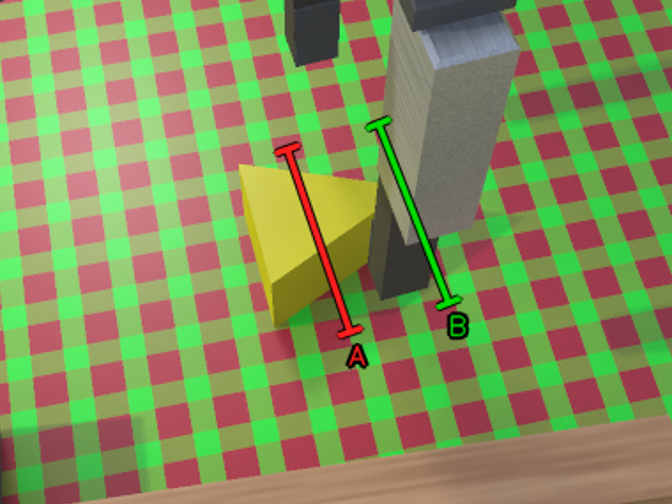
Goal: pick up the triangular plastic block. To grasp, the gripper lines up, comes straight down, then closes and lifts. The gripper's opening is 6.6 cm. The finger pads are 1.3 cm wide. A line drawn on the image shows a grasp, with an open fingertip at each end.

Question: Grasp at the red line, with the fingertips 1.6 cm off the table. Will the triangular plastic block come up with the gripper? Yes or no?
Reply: Yes
